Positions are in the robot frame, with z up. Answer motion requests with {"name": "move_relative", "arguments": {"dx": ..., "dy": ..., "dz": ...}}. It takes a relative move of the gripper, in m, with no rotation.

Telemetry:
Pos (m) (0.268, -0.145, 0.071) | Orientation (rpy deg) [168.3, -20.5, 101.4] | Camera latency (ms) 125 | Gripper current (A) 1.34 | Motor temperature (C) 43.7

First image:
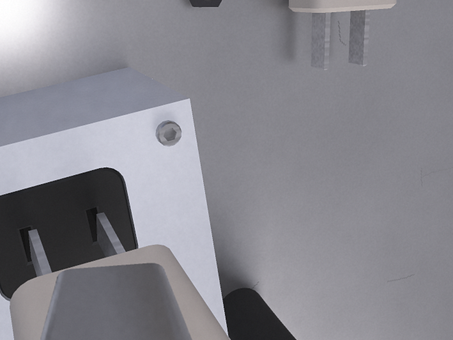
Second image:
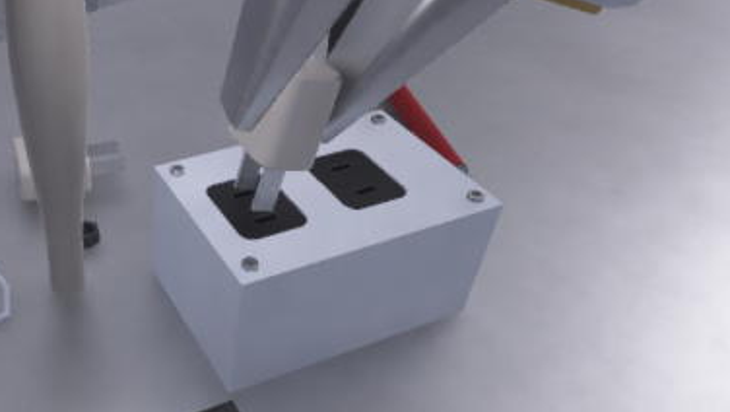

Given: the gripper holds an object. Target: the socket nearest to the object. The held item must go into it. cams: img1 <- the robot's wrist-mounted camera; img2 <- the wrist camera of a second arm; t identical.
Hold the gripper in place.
{"name": "move_relative", "arguments": {"dx": 0.000, "dy": 0.000, "dz": 0.000}}
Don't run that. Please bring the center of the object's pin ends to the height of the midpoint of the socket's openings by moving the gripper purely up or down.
{"name": "move_relative", "arguments": {"dx": 0.000, "dy": 0.000, "dz": -0.002}}
